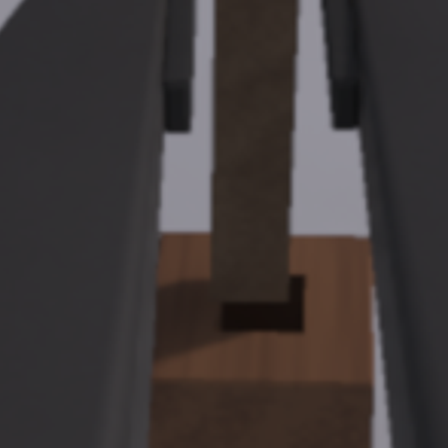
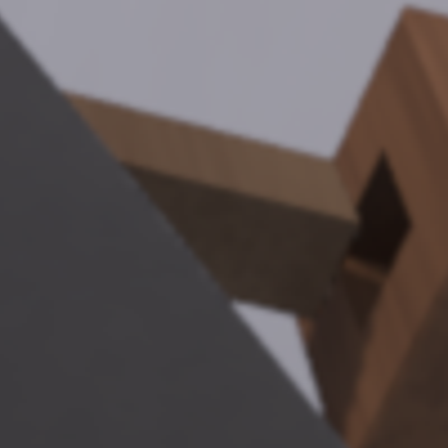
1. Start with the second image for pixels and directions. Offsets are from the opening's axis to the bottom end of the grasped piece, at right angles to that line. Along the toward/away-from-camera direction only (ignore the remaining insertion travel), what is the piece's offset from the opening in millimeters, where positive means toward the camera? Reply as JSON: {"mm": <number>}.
{"mm": -1.4}

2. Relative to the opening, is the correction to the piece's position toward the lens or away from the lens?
Toward the lens

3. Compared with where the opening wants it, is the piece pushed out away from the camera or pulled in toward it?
Pushed out

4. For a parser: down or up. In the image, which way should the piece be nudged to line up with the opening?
up

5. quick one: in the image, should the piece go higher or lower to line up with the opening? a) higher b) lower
a
